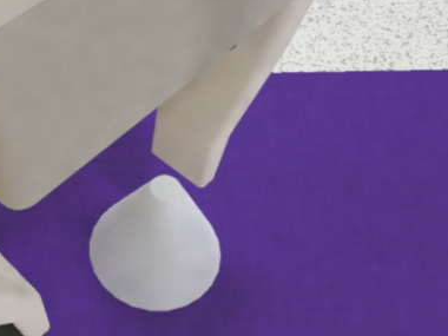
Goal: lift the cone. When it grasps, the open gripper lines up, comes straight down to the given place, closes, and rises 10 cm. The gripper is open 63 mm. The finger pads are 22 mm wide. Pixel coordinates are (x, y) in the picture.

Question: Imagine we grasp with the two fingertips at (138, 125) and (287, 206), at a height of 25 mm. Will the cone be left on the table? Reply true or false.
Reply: true
